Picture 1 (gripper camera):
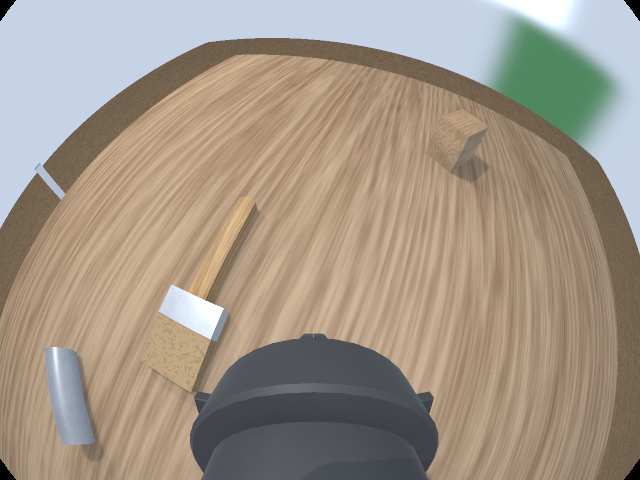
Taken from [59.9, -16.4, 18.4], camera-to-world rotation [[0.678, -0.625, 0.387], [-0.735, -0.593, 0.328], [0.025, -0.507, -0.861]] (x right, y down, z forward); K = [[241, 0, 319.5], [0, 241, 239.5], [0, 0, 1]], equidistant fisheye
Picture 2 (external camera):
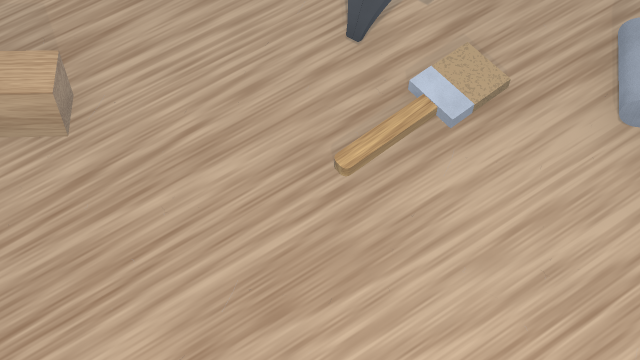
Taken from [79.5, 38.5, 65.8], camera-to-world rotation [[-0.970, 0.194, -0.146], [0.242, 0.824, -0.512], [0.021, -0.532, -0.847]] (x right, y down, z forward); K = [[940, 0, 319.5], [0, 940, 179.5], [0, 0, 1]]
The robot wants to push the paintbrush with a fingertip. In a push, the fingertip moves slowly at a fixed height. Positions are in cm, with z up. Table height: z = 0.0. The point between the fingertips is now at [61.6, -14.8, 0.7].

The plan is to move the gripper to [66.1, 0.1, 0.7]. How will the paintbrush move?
It slides, and turns counterclockwise by about 15° (seen from above).

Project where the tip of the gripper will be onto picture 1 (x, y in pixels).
[236, 193]

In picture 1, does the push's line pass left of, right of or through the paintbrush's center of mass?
Right of it

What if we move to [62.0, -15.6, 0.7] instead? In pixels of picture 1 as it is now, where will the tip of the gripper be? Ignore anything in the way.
[325, 340]

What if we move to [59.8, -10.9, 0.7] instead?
[259, 318]
